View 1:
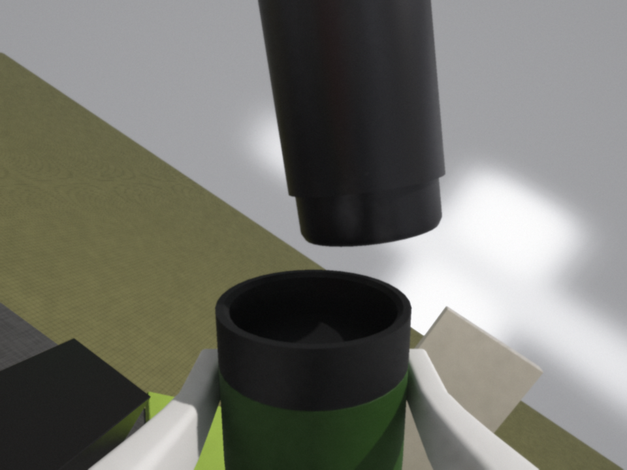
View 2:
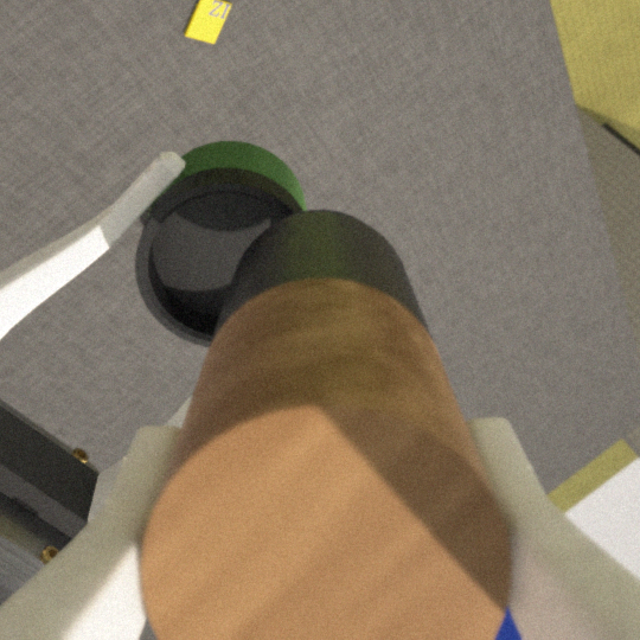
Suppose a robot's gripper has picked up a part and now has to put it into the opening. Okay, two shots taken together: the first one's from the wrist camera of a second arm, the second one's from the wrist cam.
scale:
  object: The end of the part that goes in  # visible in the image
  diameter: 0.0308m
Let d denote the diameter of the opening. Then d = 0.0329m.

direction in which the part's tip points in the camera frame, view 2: [-0.01, -0.21, 0.98]
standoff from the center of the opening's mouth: 11.2 mm
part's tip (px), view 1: (370,228)
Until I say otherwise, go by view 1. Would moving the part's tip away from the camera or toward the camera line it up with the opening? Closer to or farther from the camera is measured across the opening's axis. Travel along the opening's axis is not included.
toward
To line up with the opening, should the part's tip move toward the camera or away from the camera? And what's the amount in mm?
toward, 14.8 mm
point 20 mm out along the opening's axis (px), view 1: (313,200)
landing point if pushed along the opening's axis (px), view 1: (369,276)
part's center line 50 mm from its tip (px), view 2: (322,389)
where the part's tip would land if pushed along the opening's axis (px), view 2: (315,261)
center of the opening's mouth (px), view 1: (313,300)
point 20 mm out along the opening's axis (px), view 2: (223,312)
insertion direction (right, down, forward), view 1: [0.00, 0.97, 0.25]
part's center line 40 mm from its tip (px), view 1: (347,36)
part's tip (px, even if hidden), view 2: (319,283)
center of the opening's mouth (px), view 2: (226,269)
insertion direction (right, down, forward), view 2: [-0.08, -0.34, 0.94]
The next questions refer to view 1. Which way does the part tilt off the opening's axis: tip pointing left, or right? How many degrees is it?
right, 8°
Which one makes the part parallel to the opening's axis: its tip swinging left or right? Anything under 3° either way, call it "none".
left
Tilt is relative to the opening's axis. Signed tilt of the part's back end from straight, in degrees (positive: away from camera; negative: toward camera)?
+2°
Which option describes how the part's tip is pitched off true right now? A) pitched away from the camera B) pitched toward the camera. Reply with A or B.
B
